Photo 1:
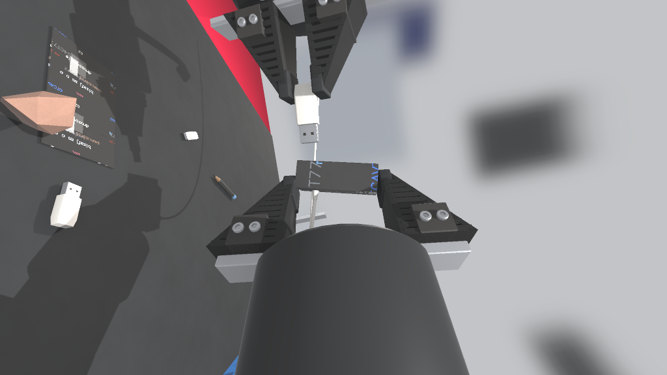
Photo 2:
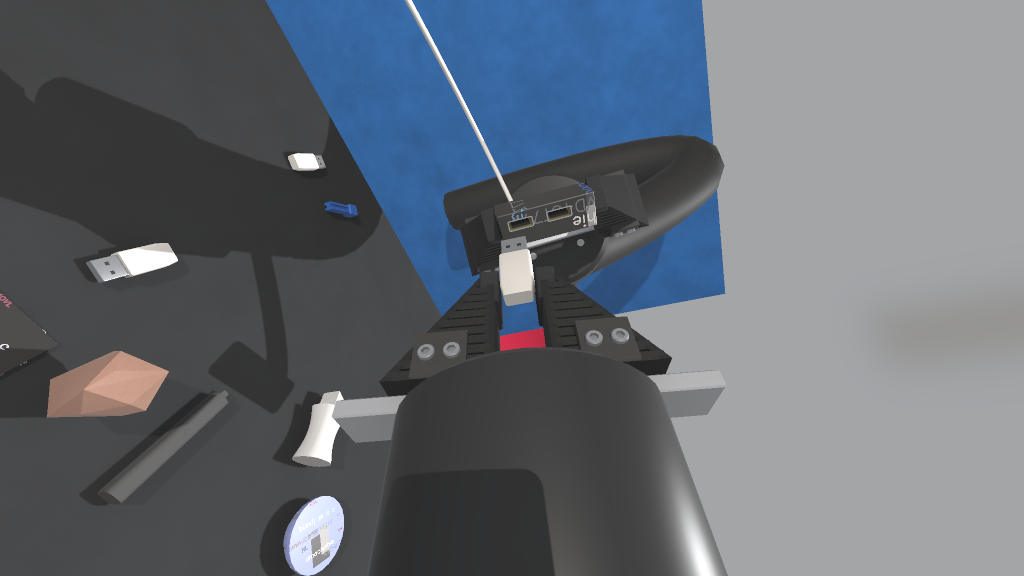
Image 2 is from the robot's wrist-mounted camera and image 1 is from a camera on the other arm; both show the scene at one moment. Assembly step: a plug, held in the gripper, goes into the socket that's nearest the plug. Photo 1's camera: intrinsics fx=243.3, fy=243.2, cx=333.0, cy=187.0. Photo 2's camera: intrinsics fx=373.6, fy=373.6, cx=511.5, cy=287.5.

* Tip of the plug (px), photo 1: (309, 142)
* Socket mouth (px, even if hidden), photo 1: (317, 164)
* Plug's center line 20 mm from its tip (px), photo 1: (307, 112)
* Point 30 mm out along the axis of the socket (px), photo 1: (321, 122)
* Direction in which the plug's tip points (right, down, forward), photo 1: [0.09, 0.99, 0.07]
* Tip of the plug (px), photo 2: (513, 241)
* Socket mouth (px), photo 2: (520, 223)
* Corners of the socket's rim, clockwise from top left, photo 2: (508, 222), (531, 216), (533, 225), (510, 231)
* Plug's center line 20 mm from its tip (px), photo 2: (516, 269)
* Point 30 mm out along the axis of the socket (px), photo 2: (531, 249)
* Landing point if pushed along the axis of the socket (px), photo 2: (509, 229)
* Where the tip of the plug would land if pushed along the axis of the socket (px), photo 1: (308, 163)

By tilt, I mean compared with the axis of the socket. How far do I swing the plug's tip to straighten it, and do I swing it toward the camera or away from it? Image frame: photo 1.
10°, toward the camera

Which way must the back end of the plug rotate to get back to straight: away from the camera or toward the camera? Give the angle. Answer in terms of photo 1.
Away from the camera, 10°

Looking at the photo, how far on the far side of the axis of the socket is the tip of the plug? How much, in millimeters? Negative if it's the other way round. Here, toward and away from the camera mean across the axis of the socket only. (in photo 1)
-0.2

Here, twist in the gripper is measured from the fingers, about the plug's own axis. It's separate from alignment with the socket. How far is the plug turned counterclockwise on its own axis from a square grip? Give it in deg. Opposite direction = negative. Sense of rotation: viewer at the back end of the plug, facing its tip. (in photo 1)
8

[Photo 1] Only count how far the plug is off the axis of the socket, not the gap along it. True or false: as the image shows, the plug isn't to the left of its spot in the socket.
False

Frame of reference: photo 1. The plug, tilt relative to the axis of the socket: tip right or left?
Right

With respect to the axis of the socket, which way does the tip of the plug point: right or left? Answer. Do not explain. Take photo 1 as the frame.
Right

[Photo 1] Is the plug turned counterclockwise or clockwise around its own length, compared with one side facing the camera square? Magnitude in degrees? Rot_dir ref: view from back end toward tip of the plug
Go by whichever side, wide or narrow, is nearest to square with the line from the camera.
11° clockwise

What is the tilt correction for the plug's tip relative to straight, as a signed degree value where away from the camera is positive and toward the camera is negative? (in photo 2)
+11°

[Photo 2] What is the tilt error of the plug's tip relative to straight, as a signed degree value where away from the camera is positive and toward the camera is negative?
-11°
